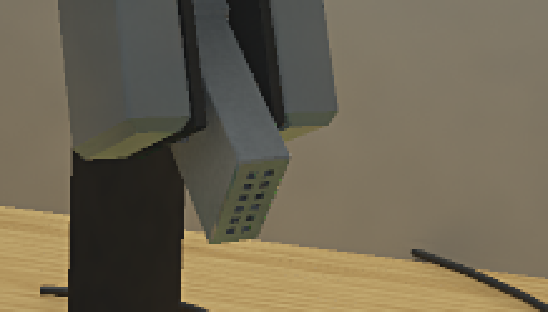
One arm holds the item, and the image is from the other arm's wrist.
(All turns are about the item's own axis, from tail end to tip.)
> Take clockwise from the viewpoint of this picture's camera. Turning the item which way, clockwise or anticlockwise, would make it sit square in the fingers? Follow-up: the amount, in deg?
5 degrees clockwise
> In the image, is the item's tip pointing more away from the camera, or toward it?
Toward
